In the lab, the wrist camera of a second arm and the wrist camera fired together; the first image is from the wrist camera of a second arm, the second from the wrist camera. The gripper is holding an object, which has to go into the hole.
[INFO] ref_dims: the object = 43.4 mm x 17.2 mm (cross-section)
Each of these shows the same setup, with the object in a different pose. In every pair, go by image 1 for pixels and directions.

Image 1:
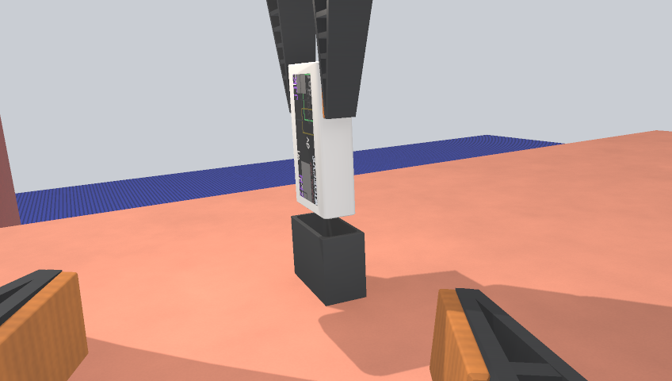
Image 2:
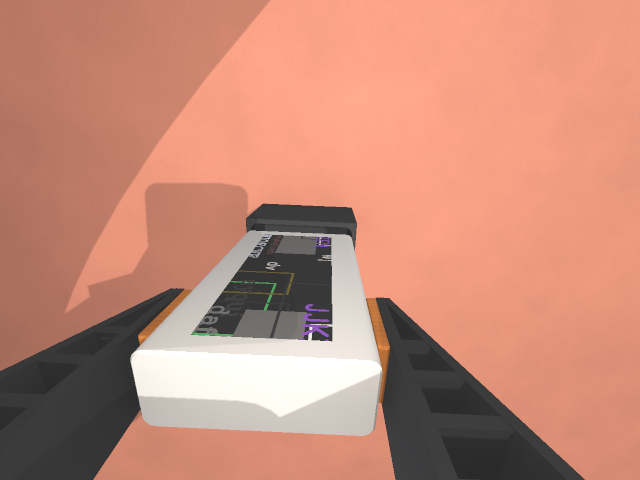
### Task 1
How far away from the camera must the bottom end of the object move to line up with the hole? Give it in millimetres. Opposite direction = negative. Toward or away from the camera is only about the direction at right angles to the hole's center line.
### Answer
0.0
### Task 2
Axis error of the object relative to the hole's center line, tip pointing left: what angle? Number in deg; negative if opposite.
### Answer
0
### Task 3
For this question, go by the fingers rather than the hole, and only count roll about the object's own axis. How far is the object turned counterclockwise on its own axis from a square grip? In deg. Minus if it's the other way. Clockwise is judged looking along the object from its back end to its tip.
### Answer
0
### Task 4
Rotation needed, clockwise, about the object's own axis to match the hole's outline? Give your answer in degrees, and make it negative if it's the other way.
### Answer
0
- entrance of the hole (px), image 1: [325, 223]
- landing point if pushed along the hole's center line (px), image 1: [325, 223]

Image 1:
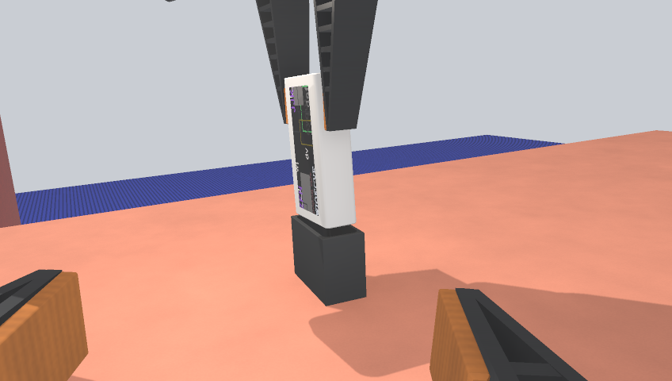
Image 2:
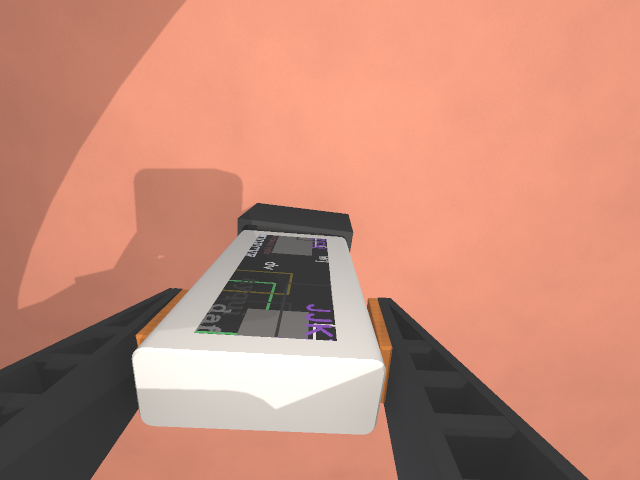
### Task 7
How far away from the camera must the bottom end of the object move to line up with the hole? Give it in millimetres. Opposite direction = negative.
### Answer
-0.2
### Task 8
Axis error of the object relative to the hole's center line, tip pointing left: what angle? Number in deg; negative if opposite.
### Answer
-2
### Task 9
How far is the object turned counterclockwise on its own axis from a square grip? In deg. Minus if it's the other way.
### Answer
-3
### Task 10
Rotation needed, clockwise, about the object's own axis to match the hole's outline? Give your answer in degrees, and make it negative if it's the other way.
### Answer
2
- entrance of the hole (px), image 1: [325, 223]
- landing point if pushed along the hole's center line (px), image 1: [324, 223]

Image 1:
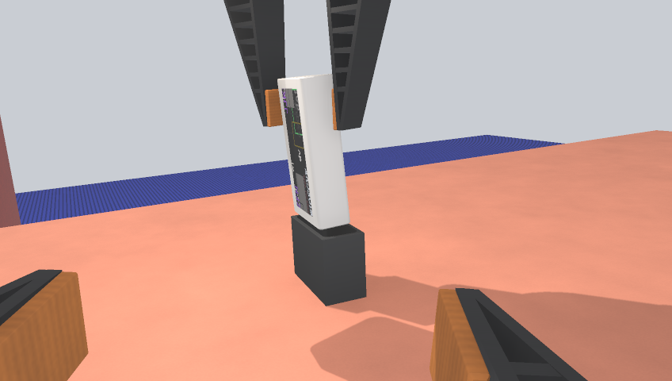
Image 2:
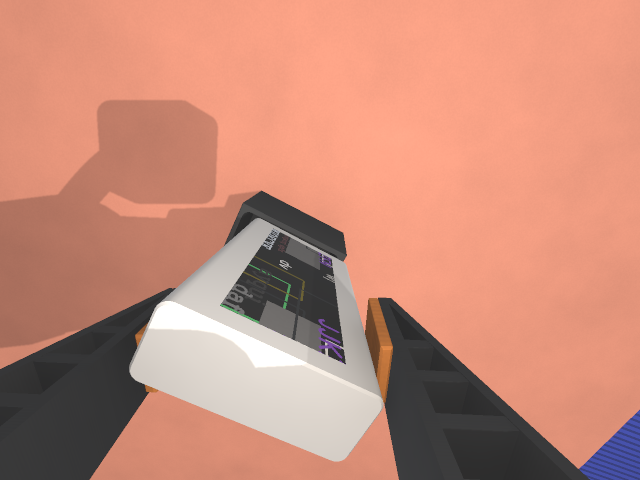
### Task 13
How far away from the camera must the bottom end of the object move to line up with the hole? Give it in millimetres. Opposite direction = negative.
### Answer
-4.0
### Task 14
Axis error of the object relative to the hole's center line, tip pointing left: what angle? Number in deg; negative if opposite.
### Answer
-4
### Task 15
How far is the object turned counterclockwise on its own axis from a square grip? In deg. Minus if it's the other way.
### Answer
-27
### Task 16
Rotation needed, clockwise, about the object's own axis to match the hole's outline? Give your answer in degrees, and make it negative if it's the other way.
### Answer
-1
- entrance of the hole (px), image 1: [325, 223]
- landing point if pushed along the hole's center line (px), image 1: [321, 221]

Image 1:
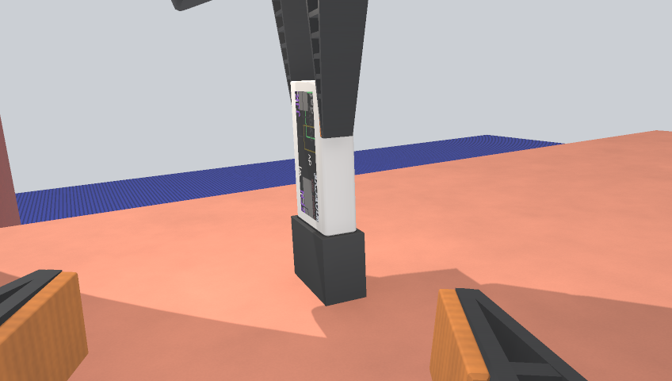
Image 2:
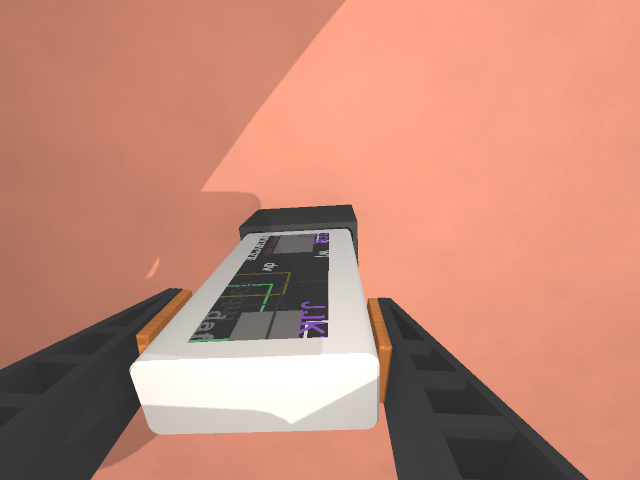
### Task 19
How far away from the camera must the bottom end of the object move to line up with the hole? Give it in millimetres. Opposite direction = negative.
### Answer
0.3
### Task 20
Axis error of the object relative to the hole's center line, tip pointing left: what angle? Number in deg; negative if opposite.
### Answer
0
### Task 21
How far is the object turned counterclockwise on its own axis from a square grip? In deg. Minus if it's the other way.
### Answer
6
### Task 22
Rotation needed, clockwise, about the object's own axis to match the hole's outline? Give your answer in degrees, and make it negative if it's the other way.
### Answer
0
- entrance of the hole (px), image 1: [325, 223]
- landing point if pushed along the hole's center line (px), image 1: [325, 223]

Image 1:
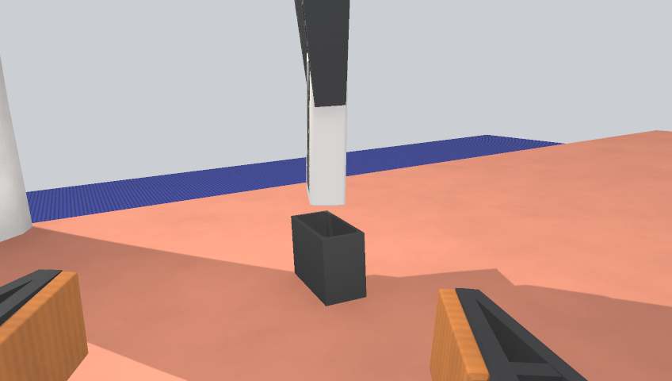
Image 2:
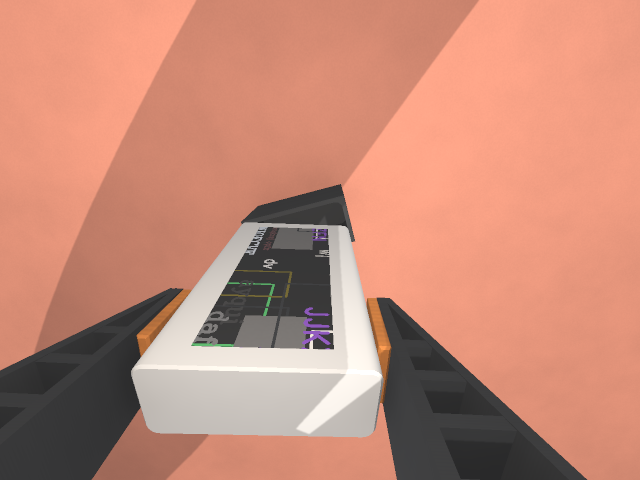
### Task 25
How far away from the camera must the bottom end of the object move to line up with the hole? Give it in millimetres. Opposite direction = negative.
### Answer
0.0
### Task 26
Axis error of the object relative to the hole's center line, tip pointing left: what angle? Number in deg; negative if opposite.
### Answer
3
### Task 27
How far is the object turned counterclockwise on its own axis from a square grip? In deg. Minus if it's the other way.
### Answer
0
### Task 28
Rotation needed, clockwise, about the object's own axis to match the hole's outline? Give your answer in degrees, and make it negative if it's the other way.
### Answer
-17
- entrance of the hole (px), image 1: [325, 223]
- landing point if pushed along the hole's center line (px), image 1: [325, 223]

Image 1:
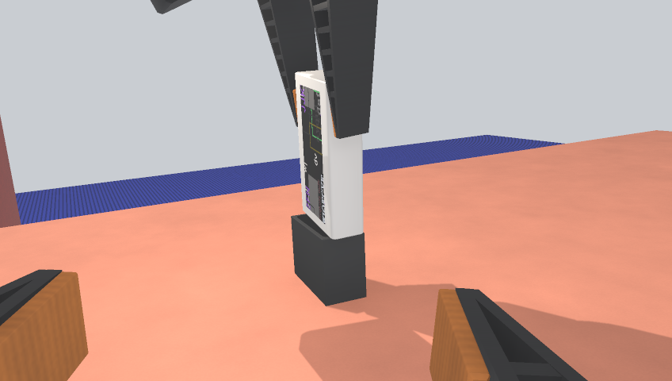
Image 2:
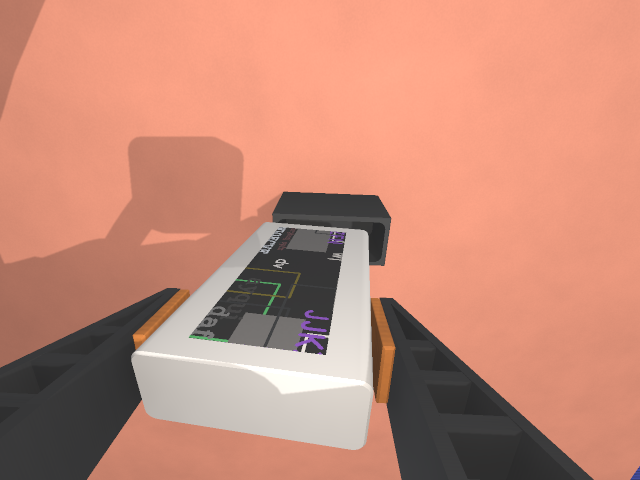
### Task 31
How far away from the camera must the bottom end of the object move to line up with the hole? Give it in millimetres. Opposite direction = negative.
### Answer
6.2
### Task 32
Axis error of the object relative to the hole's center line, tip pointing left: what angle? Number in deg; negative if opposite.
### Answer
1
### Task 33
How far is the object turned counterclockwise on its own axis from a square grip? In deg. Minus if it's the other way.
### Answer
0
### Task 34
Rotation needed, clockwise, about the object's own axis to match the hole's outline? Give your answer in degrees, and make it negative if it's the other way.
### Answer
0
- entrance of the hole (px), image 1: [325, 223]
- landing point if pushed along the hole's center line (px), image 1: [331, 226]
